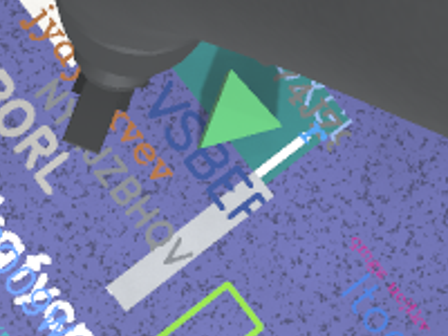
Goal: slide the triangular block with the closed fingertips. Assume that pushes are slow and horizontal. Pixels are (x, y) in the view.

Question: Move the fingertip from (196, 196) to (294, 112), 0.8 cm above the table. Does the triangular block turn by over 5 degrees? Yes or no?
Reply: Yes
